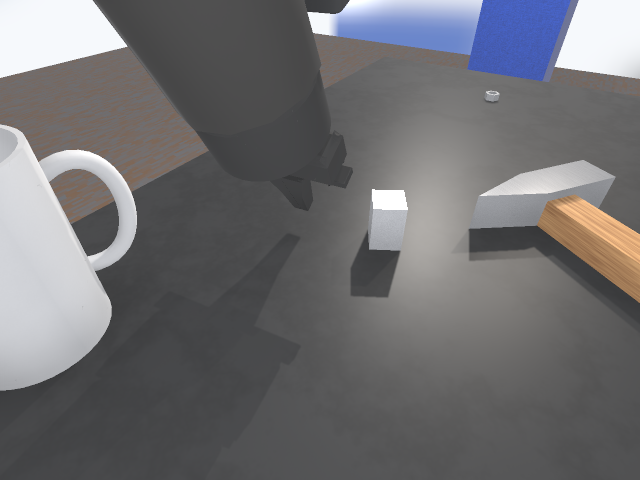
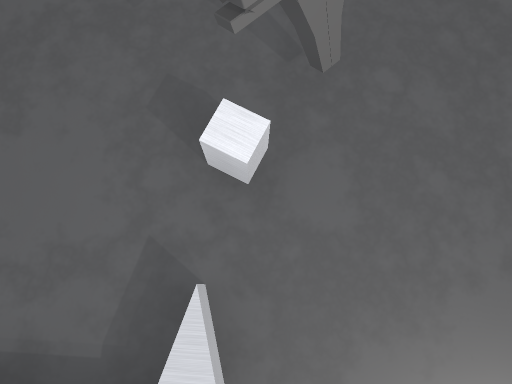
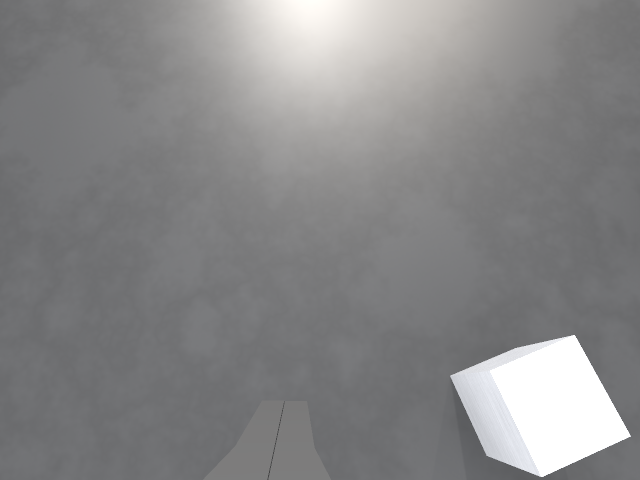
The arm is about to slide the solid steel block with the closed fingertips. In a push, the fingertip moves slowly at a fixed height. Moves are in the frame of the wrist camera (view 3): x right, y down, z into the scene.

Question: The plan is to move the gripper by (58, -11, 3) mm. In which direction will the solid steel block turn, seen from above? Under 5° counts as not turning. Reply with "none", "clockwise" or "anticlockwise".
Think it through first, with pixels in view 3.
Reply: The push goes from (284, 416) to (492, 372).
In view 3, it goes mostly right.
The center of mass is at (526, 401).
The push's line passes above the center of mass.
Pushing right, above the center of mass, turns it clockwise.
Answer: clockwise
